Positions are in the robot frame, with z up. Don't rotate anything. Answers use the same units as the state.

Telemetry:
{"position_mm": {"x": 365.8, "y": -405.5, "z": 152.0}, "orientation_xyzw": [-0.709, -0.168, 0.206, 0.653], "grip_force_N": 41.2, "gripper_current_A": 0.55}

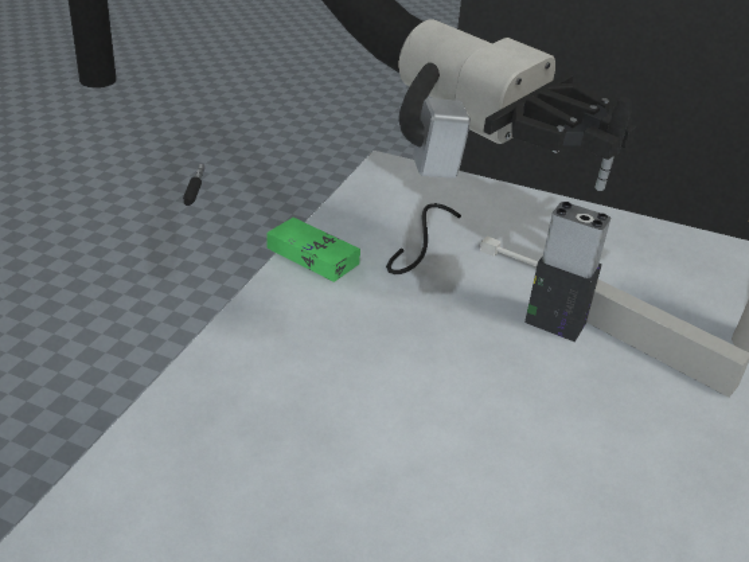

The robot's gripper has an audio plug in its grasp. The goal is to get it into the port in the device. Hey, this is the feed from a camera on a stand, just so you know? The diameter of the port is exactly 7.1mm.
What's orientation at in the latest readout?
[-0.709, -0.168, 0.206, 0.653]
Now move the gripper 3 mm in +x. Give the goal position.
{"x": 368.8, "y": -405.5, "z": 152.0}
